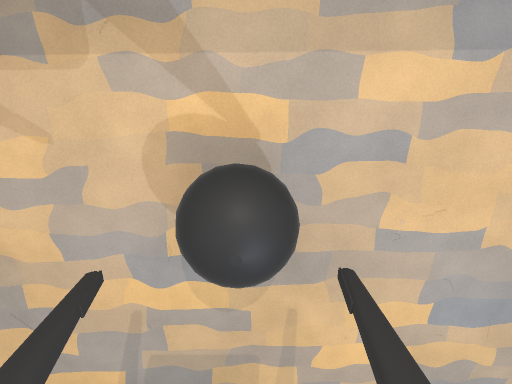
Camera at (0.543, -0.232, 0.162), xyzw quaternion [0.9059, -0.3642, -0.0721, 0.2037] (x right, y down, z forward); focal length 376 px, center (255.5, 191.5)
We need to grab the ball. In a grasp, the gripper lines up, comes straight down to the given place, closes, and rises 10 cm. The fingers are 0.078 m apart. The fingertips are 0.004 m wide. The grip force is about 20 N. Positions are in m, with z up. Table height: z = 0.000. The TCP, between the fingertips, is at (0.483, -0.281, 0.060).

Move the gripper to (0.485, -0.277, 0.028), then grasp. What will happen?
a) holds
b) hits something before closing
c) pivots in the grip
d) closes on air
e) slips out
a

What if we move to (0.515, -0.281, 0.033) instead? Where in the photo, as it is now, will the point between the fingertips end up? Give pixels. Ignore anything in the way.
(286, 179)

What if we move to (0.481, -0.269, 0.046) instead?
(196, 232)

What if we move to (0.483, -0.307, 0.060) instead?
(273, 316)

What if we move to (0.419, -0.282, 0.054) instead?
(113, 356)

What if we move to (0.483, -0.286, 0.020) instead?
(235, 223)

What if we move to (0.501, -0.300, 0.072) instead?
(305, 299)

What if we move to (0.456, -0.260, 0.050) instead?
(130, 264)
